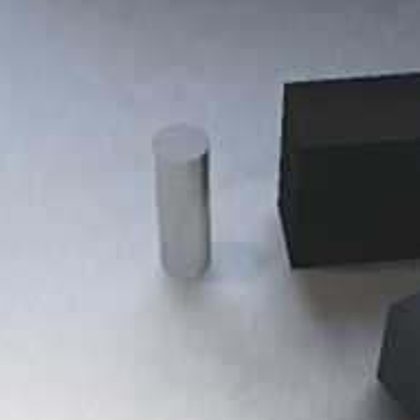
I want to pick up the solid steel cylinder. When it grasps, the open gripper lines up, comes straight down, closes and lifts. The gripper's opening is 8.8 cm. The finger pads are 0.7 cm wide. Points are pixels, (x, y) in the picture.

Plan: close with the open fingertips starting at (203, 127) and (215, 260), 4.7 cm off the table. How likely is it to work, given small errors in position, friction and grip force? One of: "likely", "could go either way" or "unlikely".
unlikely
